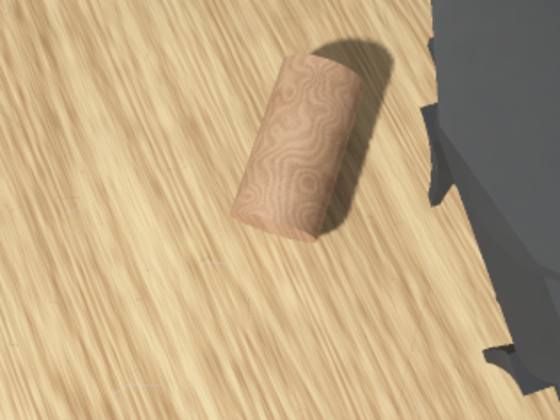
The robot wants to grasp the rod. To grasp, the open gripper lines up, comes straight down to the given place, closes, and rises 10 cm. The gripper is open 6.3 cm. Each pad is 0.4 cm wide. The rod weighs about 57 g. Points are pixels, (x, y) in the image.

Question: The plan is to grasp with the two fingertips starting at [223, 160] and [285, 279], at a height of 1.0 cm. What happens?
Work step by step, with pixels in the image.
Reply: Way in: clear.
The fingers overlap it by 2.9 cm from their tips.
They meet a corner or a slope.
That's too steep for friction to hold.
Answer: It slips out as the fingers close.
